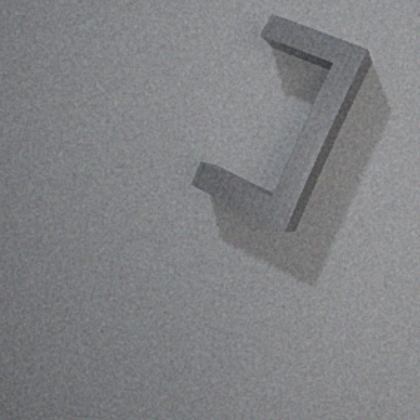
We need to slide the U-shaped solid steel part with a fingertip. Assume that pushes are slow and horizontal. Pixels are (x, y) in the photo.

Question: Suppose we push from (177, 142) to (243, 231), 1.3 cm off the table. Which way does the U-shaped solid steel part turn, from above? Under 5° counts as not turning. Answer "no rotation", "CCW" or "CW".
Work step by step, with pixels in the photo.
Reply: In the photo, it goes mostly down.
The center of mass is at (294, 127).
The push's line passes left of the center of mass.
Pushing down, left of the center of mass, turns it counterclockwise.
Answer: CCW
